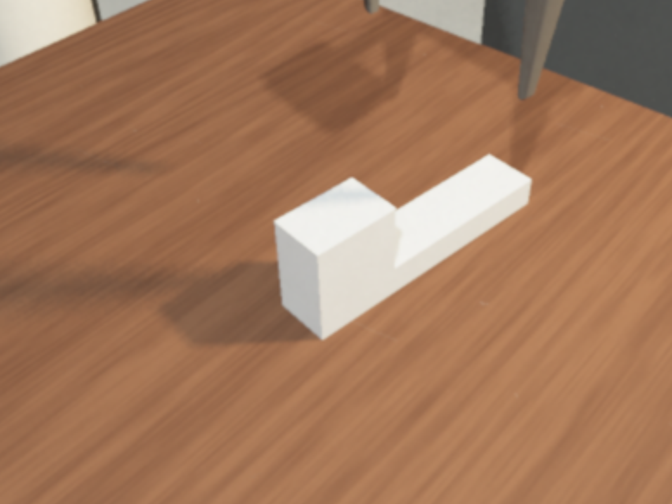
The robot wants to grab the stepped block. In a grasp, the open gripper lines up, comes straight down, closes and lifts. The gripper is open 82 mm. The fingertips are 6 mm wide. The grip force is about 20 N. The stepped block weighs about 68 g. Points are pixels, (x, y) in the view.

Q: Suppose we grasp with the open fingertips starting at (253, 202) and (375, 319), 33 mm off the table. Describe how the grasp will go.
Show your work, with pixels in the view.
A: Way in: clear.
The fingers overlap it by 13 mm from their tips.
Width at the pads: 25 mm
Once gripped, the pads press on it about 5° from head-on.
Weight: about 68 g
Center of mass: (383, 241), 39 mm horizontally from the middle of where it's gripped
The pads can hold that.
Answer: It's held firmly, and lifts cleanly.
